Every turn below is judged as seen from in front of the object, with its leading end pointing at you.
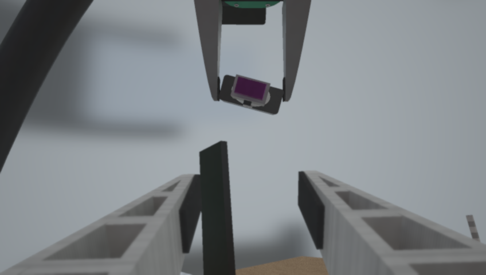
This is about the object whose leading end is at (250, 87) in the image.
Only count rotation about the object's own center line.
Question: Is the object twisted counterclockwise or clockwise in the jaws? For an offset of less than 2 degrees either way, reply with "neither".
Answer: clockwise
